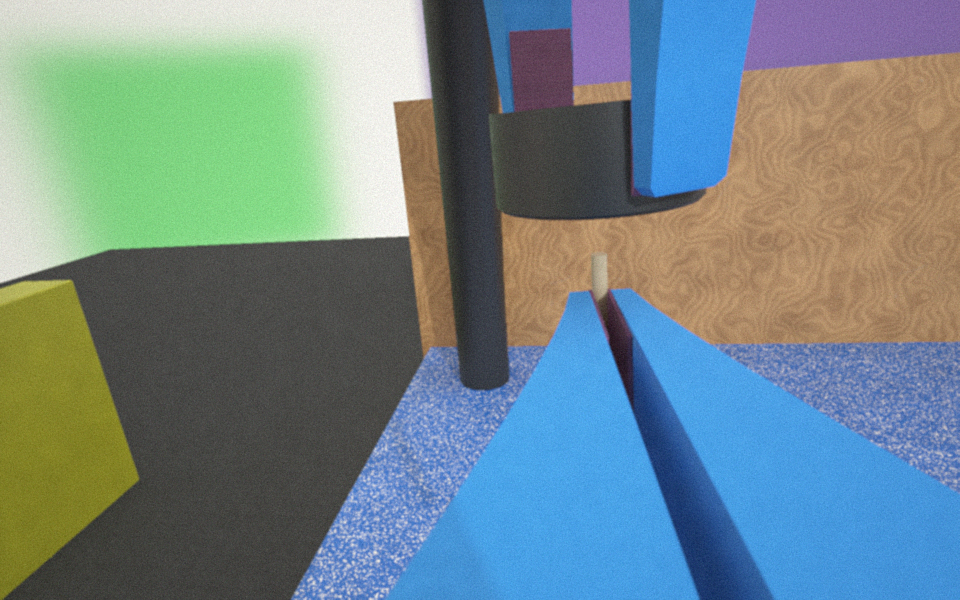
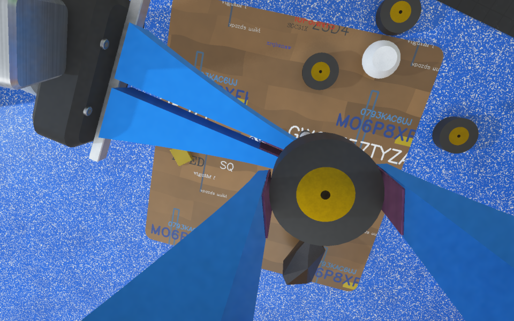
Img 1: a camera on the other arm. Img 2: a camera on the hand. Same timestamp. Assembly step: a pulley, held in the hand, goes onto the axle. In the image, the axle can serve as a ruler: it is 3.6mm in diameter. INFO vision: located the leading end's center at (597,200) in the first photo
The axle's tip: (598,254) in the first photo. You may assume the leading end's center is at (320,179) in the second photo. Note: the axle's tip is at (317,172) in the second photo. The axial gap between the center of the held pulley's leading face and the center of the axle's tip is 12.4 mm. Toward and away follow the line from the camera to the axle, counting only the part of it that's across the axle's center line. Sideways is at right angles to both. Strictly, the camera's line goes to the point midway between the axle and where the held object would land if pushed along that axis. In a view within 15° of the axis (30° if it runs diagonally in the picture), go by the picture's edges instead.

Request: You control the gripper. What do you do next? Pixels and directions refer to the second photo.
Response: It's lined up and straight, so guide it straight on.
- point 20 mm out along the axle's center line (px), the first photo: (596,165)
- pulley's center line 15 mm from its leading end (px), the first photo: (595,130)
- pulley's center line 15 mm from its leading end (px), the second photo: (323,190)
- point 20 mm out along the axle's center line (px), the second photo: (321,184)
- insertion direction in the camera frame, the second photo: [0.11, -0.23, 0.97]
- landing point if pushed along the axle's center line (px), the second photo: (317,172)
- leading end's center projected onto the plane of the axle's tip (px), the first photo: (598,254)
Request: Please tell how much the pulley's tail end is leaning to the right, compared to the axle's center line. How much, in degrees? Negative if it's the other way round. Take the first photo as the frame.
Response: 0.0
